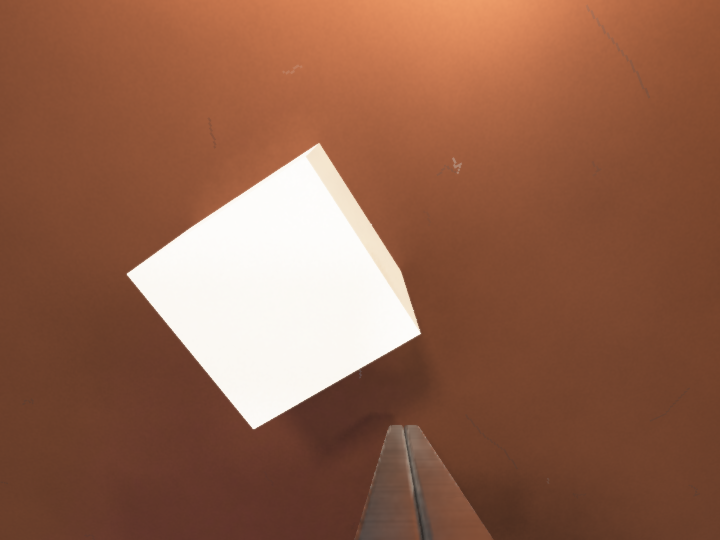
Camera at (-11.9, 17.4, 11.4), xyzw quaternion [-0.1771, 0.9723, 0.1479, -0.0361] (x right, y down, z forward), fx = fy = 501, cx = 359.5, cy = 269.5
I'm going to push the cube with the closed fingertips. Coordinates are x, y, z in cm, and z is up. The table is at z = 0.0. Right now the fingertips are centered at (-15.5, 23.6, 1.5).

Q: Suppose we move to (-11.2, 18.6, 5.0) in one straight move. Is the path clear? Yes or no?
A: No

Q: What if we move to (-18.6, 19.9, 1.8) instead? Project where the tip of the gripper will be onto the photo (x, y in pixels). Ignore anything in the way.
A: (608, 343)

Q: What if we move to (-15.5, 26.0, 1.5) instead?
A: (364, 511)

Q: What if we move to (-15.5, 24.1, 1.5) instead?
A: (395, 449)

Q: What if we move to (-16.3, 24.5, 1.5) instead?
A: (418, 471)

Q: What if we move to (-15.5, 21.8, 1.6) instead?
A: (434, 370)
